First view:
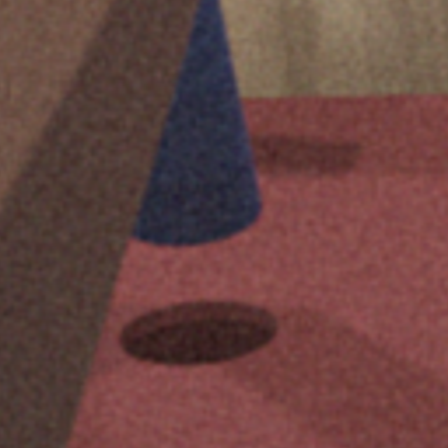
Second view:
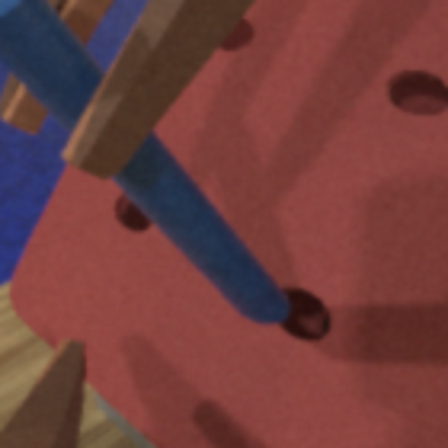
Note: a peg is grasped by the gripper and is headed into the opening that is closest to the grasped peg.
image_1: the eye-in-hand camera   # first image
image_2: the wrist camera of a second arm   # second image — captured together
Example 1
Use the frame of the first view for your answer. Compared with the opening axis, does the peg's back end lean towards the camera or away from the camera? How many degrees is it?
16° towards

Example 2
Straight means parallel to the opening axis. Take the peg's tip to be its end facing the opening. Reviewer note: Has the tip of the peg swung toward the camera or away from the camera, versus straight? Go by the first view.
The tip has swung 16° away from the camera.

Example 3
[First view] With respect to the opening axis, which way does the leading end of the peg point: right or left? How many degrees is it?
5° right
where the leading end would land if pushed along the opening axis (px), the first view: x=200, y=330
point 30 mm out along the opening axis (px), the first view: x=174, y=102
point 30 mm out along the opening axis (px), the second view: x=217, y=281
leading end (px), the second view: x=257, y=298
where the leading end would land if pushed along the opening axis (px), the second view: x=298, y=314
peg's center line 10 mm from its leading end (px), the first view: x=173, y=151
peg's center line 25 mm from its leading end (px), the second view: x=200, y=233
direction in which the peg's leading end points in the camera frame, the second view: [0.41, 0.47, 0.78]
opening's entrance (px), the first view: x=199, y=332
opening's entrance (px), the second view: x=299, y=313

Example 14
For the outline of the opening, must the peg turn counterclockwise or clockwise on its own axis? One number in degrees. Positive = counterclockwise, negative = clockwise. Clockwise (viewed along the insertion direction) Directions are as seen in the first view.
1
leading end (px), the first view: x=187, y=210
